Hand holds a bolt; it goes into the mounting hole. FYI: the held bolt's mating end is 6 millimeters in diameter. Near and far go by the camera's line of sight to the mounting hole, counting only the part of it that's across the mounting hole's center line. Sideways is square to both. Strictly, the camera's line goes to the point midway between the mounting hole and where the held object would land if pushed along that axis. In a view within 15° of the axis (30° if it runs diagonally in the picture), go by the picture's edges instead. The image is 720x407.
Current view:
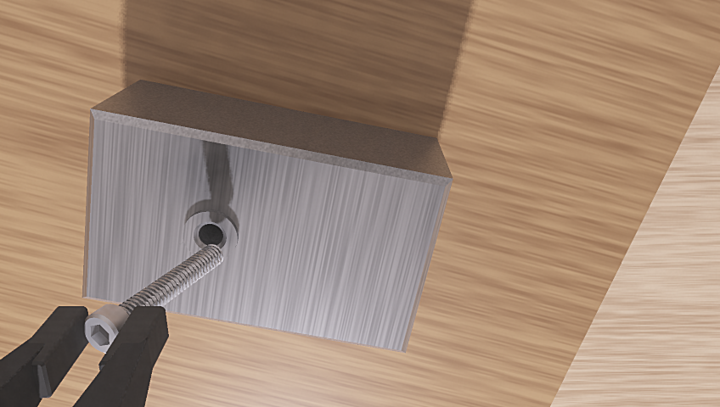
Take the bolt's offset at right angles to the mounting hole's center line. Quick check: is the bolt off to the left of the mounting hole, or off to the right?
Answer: It's off to the right.

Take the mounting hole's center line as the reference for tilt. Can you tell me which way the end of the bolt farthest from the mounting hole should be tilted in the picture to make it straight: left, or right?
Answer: Right

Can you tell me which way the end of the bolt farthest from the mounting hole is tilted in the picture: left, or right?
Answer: Left

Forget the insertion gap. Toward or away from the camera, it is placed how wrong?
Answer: Too far away from the camera

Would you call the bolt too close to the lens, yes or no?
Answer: No
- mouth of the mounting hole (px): [210, 236]
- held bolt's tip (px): [214, 254]
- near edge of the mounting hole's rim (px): [215, 226]
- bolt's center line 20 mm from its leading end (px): [166, 288]
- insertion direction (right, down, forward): [0.00, -0.37, 0.93]
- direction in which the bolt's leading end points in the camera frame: [0.36, -0.33, 0.87]
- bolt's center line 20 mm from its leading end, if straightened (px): [195, 292]
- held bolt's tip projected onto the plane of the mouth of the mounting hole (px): [218, 245]
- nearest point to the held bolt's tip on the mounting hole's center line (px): [205, 245]
